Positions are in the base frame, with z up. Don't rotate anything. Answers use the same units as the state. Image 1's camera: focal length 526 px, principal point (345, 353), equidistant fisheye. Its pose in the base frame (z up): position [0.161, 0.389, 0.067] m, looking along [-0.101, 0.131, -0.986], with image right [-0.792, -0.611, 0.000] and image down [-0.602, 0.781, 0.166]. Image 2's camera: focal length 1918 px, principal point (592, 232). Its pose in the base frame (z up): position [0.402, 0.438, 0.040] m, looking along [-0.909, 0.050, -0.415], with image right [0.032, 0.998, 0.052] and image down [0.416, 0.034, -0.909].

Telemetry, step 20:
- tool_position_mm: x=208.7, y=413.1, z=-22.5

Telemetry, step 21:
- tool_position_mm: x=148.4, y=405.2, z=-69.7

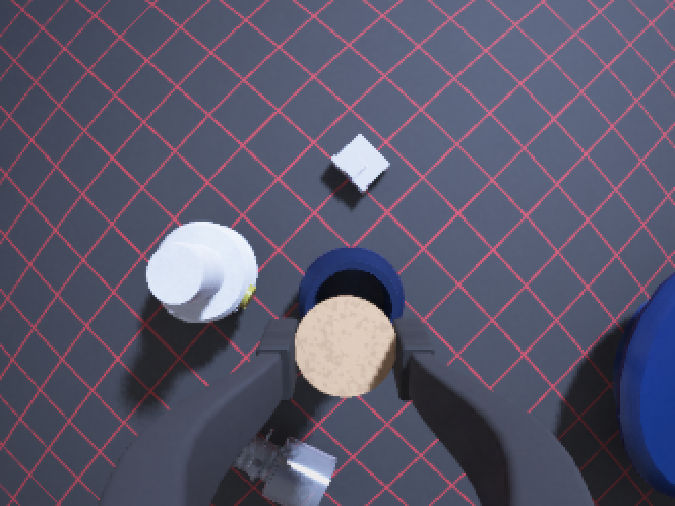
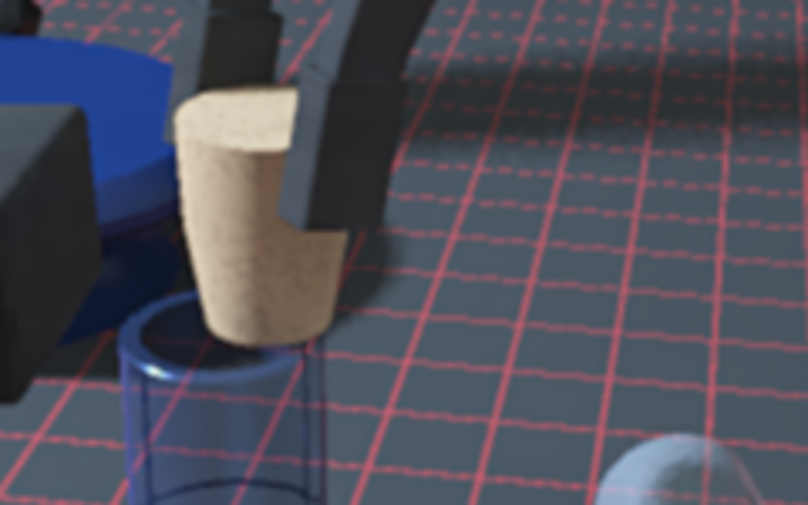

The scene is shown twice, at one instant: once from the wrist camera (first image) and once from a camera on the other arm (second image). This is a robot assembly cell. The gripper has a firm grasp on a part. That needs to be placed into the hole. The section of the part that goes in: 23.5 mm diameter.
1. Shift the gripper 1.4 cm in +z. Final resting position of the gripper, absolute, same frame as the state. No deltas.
x=148.4, y=405.2, z=-55.7

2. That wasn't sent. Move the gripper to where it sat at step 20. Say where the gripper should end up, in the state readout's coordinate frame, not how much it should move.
x=208.7, y=413.1, z=-22.5

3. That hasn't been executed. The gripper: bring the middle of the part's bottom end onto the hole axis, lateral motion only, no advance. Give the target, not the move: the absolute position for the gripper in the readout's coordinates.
x=150.8, y=398.7, z=-69.7
